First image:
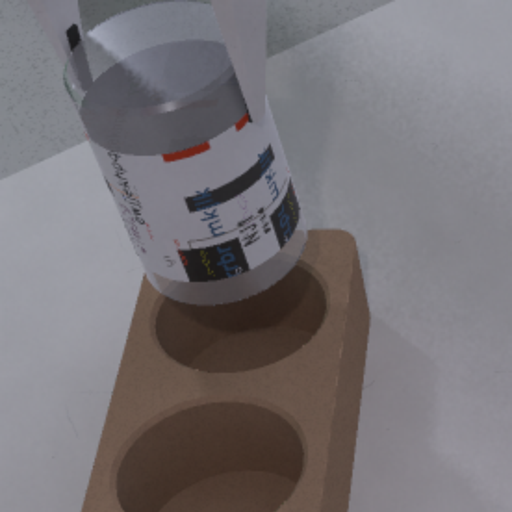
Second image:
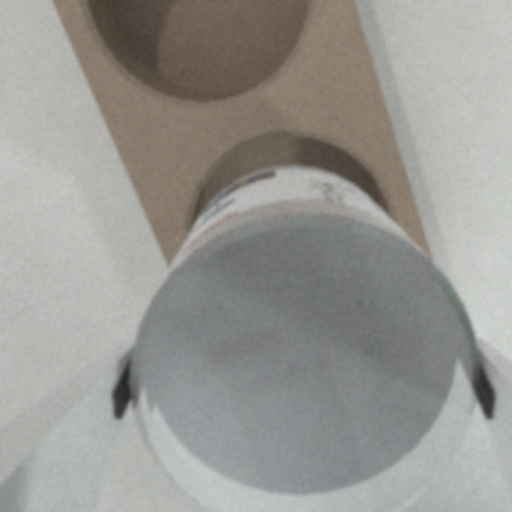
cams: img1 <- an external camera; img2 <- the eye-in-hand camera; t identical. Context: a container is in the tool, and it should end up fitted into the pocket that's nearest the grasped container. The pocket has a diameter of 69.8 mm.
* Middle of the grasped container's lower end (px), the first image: (226,249)
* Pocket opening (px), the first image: (240,309)
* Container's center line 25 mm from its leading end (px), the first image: (209,201)
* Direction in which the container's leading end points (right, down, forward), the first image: [0.10, 0.64, 0.77]
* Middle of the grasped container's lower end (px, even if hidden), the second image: (292,272)
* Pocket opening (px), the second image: (291,239)
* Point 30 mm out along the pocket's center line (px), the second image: (291,264)
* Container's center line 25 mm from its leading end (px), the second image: (294,293)
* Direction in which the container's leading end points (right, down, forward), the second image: [-0.05, -0.28, 0.96]
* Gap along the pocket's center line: 29.9 mm
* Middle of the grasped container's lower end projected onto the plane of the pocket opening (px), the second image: (292,246)
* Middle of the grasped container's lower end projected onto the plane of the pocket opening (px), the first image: (242,305)

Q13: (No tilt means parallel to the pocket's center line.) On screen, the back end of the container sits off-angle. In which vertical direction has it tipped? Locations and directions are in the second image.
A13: Up

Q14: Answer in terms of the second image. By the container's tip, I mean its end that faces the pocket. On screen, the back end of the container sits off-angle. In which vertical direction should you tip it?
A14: Down

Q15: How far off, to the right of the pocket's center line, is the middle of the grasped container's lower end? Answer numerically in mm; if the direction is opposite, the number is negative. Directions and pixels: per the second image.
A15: +0.3

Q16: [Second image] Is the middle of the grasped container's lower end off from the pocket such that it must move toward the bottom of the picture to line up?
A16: No

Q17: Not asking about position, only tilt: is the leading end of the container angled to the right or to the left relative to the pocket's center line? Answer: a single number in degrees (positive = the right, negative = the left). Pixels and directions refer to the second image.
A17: -1.9

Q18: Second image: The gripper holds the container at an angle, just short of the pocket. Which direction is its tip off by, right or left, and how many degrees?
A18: Left, 1.9 degrees
